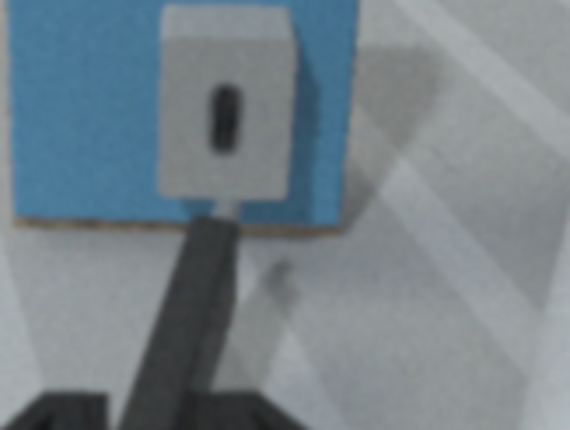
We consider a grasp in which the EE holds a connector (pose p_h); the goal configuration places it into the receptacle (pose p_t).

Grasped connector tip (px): [228, 218]
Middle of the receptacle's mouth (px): [225, 120]
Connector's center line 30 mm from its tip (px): [164, 414]
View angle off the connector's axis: 43°
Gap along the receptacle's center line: 12.0 mm
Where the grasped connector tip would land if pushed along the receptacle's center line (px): [225, 169]
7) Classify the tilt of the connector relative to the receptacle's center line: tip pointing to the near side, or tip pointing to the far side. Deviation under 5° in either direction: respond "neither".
Near side
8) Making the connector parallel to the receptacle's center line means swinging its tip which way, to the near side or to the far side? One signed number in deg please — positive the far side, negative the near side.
10
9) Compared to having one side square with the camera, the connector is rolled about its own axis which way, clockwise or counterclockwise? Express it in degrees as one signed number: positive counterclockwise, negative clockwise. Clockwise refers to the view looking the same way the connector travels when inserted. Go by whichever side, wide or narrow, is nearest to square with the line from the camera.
12
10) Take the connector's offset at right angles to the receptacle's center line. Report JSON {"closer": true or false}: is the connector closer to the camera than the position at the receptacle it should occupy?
{"closer": false}
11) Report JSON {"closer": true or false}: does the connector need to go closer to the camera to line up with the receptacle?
{"closer": true}
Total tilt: 17°
